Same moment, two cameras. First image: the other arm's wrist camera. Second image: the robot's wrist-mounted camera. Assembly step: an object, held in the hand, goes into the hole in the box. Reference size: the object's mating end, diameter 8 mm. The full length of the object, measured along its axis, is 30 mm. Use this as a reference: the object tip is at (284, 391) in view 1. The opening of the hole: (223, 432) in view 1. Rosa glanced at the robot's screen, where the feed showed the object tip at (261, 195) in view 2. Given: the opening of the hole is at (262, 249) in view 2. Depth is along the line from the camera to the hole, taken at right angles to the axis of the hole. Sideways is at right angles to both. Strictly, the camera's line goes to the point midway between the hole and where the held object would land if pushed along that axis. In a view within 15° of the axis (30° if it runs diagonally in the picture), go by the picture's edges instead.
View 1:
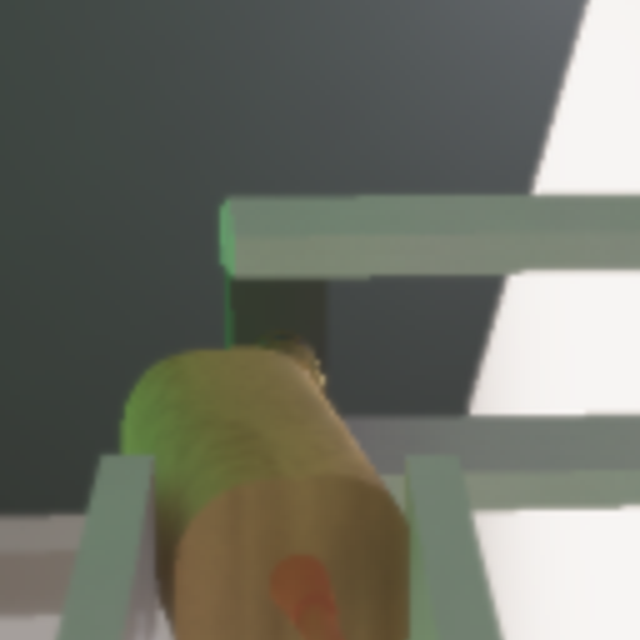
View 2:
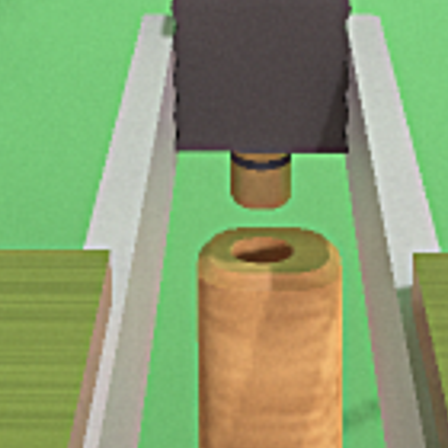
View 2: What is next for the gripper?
Swing the object's tail end 8° away from the camera, pivoting on its tip. Shift the object 8.3 mm away from the camera. Then slide it straight in.

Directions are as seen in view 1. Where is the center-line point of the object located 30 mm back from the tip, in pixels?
(268, 312)

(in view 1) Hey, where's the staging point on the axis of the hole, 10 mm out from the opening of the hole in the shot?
(206, 399)

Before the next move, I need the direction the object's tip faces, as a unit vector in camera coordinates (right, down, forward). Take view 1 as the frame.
[0.06, 0.20, -0.98]

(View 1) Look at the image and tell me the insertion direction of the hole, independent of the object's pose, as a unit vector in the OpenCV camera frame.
[0.19, 0.20, -0.96]

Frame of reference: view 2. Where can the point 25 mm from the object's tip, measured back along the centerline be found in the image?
(260, 15)

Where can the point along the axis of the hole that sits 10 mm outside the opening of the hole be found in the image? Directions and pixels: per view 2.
(261, 179)

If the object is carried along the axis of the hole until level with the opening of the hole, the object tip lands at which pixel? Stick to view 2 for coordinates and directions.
(261, 275)

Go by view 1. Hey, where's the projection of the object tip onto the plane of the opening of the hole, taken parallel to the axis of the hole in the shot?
(306, 426)
